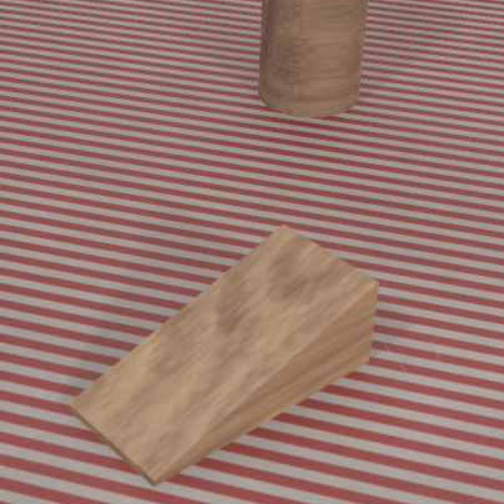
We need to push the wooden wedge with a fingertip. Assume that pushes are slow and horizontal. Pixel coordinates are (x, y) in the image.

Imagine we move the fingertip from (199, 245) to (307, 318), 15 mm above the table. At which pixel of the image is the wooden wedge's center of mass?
(253, 343)

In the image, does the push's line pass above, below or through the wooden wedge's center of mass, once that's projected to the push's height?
Above it

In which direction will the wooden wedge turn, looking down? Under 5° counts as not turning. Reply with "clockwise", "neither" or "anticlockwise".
clockwise
